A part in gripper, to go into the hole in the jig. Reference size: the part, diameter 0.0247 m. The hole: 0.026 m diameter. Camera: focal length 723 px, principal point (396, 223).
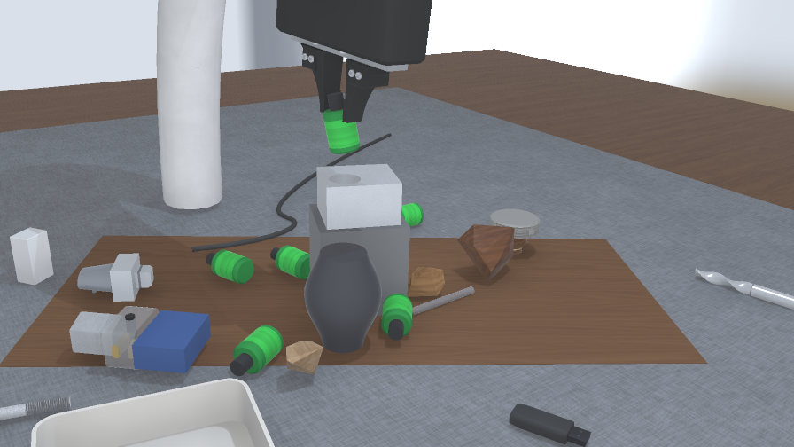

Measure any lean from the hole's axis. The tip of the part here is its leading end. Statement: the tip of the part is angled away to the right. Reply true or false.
true

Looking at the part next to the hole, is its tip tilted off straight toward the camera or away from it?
Its tip is tilted off toward the camera.
